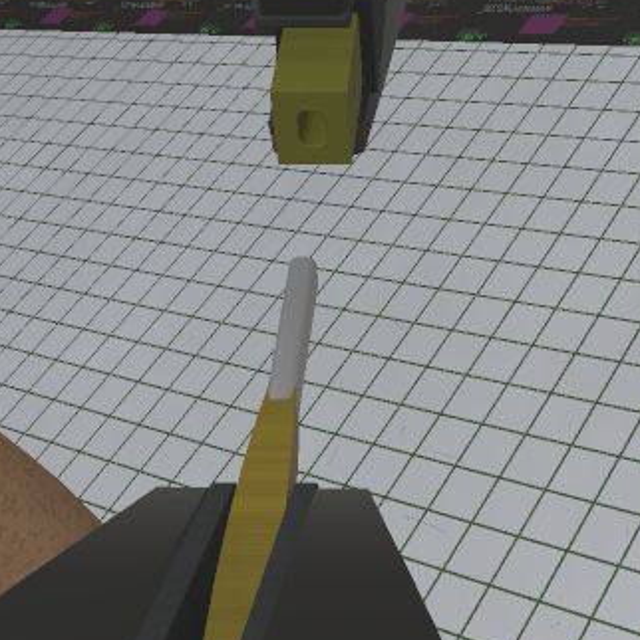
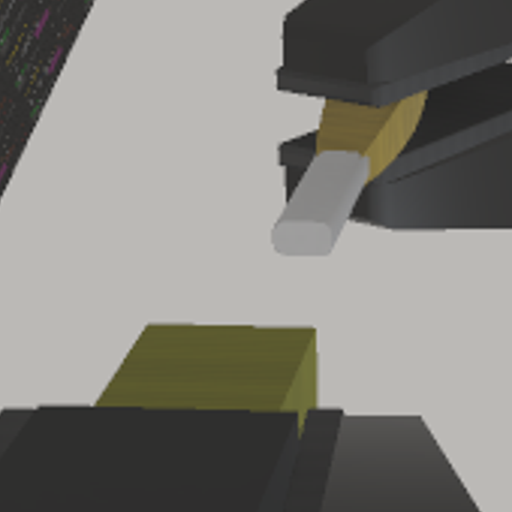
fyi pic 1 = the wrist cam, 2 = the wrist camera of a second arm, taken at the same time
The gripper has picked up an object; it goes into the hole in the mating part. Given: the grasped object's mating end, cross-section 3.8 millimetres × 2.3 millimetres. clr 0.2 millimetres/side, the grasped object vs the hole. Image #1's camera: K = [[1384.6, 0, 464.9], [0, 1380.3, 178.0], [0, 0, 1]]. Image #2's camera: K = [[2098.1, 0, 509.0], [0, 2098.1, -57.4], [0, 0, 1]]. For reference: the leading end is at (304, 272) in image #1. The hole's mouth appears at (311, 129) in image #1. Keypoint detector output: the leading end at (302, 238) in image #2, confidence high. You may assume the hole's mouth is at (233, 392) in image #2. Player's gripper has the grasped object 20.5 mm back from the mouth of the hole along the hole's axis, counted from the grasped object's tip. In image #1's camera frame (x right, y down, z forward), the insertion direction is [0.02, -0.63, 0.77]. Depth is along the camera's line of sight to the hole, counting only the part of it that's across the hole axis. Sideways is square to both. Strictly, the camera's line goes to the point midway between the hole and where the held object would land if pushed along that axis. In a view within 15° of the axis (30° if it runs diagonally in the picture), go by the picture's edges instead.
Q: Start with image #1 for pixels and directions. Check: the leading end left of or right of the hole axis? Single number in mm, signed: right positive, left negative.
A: +1

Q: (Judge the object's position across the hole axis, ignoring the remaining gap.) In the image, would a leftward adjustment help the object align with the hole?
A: Yes

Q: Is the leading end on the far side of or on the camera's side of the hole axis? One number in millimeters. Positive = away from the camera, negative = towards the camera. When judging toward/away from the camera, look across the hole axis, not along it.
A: 0

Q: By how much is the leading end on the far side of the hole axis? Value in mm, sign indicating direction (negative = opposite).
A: 0
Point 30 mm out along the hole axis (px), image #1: (274, 354)
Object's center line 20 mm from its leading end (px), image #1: (274, 455)
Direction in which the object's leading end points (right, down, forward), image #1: [0.02, -0.63, 0.77]
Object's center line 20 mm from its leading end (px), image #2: (350, 149)
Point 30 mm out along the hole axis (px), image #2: (323, 213)
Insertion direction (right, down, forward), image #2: [-0.07, 0.18, -0.98]
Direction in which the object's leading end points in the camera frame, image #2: [-0.07, 0.18, -0.98]
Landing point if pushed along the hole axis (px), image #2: (237, 366)
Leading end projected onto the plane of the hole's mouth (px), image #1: (326, 127)
